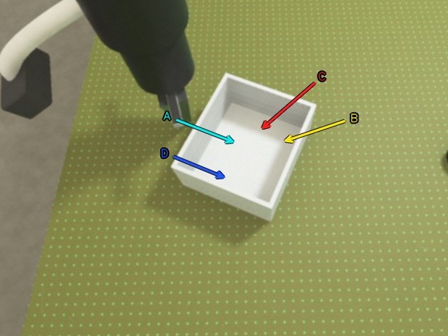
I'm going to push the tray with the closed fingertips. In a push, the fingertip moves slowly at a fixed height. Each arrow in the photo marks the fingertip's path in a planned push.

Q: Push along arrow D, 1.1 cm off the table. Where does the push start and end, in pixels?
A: From (174, 156) to (223, 176)

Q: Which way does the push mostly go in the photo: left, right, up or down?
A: right

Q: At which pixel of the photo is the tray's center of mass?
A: (248, 148)

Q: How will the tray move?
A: It slides, and turns counterclockwise by about 30° (seen from above).
